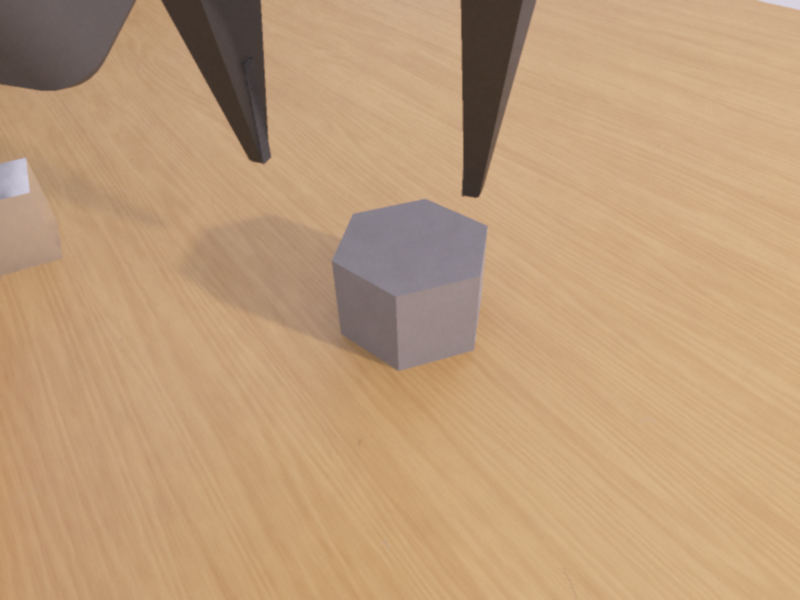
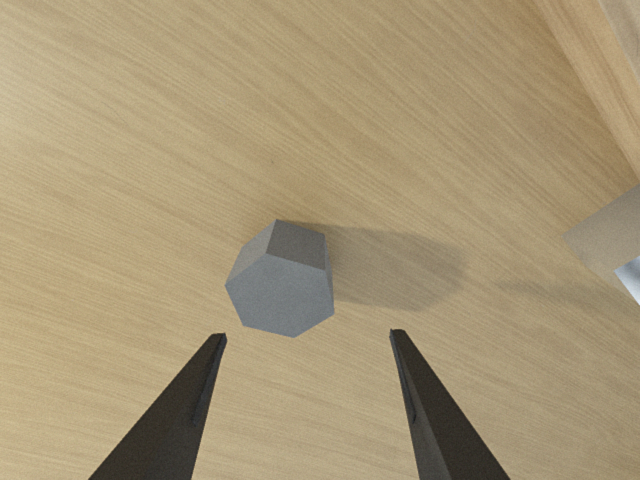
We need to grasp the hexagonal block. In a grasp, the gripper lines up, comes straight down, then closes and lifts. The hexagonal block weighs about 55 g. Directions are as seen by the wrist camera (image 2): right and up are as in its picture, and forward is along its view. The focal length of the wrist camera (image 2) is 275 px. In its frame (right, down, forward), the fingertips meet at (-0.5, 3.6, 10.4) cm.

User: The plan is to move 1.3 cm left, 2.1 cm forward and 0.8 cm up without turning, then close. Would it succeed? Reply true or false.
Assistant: false

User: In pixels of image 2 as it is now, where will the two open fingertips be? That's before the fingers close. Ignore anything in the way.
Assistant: (213, 302) and (349, 299)

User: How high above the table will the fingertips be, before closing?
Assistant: 3.6 cm

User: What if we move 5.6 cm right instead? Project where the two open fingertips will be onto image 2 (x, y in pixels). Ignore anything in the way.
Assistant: (372, 336) and (536, 332)

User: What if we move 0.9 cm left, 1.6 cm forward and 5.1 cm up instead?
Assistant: (218, 207) and (359, 202)

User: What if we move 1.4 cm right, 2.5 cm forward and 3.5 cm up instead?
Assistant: (274, 243) and (406, 240)

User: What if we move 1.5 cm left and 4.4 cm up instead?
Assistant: (186, 220) and (349, 215)

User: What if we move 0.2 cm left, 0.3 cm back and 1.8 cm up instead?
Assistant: (218, 291) and (386, 287)
